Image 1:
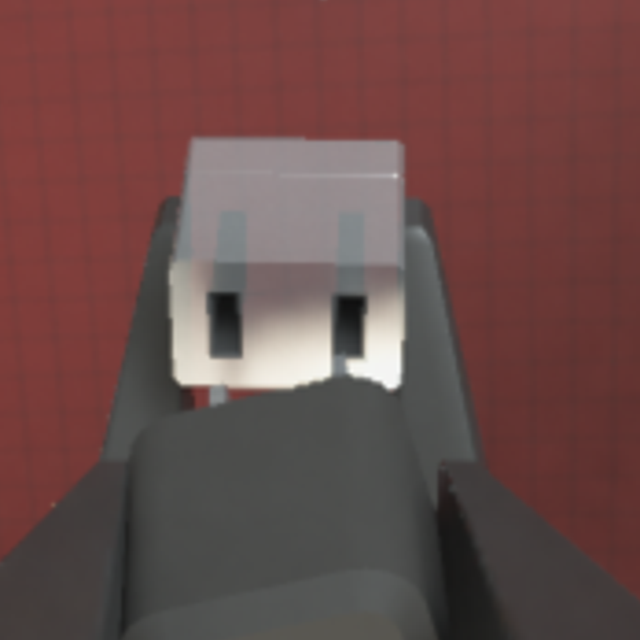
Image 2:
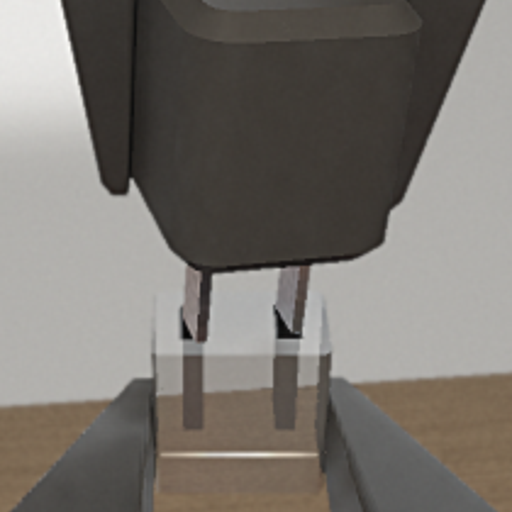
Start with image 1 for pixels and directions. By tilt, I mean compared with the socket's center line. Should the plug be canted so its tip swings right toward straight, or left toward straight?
Right

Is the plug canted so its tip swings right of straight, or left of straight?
Left

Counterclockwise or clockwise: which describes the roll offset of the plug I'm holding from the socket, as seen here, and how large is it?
Counterclockwise, 16°.

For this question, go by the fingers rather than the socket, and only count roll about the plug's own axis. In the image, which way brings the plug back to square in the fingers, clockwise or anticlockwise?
clockwise

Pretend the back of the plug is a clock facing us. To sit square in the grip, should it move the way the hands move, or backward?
It should move the way the hands move, 17°.

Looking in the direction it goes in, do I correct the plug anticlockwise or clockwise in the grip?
clockwise

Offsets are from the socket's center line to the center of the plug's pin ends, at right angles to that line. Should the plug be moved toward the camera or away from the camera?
toward the camera

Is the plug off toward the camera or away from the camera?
away from the camera
